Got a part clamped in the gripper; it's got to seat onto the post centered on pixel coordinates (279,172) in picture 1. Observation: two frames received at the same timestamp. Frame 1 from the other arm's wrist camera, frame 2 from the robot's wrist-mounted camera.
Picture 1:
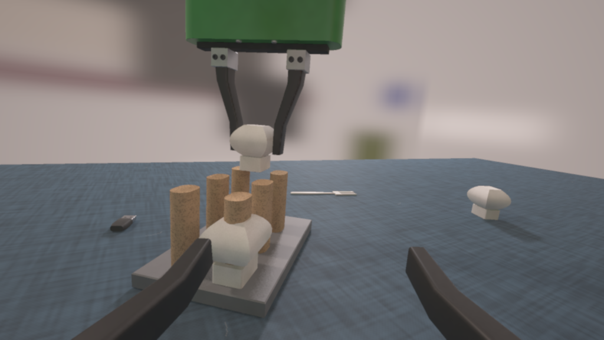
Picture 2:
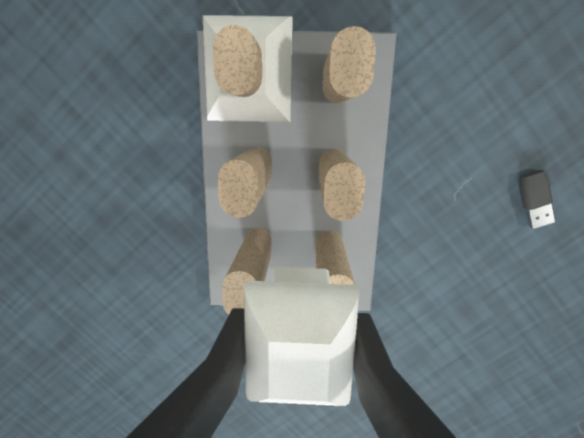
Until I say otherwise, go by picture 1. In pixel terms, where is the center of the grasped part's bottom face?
[255, 168]
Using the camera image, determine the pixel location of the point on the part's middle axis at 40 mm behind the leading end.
[256, 129]
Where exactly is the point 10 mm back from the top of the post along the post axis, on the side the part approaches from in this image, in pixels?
[279, 162]
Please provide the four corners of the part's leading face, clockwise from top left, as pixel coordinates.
[238, 170], [250, 165], [270, 167], [260, 172]
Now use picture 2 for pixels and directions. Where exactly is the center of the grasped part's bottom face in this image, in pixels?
[301, 300]
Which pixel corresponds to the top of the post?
[240, 295]
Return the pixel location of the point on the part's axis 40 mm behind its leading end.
[299, 364]
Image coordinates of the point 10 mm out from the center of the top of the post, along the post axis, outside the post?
[235, 308]
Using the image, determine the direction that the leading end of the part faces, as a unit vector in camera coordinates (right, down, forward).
[0.04, -0.28, 0.96]
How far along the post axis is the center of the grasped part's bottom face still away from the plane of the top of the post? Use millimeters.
1 mm
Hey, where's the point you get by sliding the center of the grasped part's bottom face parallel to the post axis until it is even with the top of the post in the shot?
[301, 299]
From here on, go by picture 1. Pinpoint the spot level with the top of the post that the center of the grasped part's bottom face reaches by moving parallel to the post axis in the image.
[255, 169]
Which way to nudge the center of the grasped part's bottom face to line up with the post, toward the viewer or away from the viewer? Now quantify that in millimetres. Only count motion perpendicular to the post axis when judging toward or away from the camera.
toward, 9 mm
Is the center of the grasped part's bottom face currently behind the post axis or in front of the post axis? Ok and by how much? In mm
behind, 9 mm
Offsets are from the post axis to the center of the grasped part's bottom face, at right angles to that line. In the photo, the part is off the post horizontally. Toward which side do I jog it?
The right side
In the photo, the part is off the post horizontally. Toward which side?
The left side
